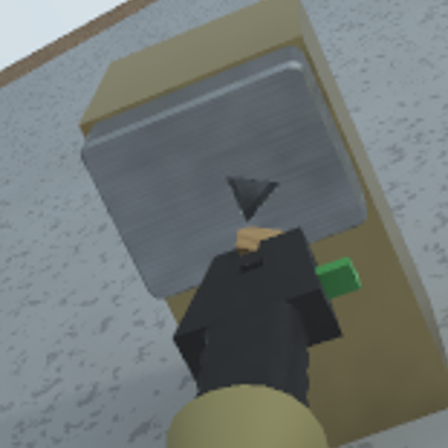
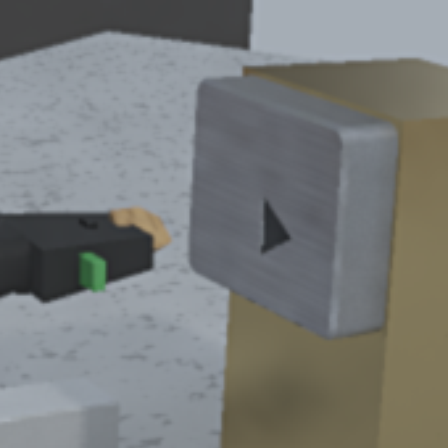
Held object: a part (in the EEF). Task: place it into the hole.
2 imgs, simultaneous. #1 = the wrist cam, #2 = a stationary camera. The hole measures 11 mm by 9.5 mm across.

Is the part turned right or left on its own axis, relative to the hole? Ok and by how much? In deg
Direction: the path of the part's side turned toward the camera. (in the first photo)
0.6° left

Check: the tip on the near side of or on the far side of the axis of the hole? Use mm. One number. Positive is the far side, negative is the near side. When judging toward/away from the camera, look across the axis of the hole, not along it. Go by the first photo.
-4.2

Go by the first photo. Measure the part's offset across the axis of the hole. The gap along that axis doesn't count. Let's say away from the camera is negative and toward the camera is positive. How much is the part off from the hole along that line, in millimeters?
+4.2 mm

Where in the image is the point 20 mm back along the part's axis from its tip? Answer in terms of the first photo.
(259, 308)

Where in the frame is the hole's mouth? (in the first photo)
(250, 194)

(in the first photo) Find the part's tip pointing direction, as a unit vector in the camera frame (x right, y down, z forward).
[0.07, -0.30, 0.95]

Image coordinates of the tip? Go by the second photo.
(164, 236)

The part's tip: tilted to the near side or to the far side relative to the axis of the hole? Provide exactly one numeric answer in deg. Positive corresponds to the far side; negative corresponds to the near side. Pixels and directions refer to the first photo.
-4.5

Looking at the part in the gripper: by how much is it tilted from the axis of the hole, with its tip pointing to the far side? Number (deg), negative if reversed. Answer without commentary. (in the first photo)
-4.5

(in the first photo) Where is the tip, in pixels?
(265, 236)

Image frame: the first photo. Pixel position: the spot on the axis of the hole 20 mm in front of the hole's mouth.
(248, 243)

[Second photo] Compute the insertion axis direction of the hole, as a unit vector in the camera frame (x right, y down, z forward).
[0.79, -0.07, 0.60]

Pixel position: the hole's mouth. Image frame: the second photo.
(271, 230)

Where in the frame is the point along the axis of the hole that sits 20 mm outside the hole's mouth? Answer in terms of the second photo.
(175, 241)

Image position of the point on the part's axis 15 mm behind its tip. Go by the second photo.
(82, 247)

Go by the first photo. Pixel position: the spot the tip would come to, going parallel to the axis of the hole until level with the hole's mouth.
(265, 176)

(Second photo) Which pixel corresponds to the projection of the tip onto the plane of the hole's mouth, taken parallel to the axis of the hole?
(285, 222)
